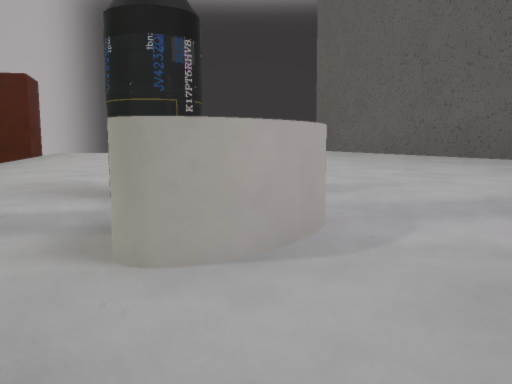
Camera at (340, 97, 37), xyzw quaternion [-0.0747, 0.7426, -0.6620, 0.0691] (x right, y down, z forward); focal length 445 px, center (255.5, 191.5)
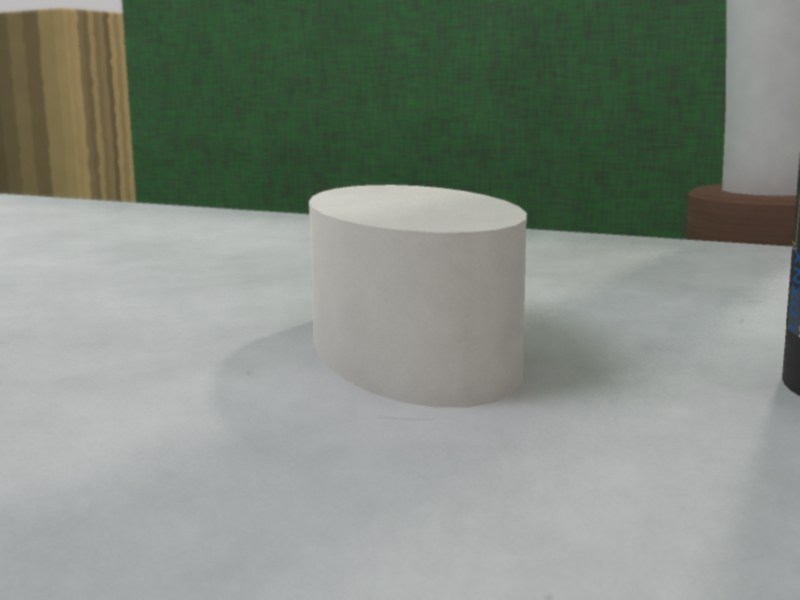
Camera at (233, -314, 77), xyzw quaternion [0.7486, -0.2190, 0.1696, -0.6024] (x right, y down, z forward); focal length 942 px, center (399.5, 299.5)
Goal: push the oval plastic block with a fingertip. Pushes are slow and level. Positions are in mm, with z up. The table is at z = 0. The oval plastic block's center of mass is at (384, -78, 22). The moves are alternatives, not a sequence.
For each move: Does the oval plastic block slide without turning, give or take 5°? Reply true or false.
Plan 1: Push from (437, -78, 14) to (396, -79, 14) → true
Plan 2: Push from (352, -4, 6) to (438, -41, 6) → false
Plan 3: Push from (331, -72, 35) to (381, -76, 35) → true
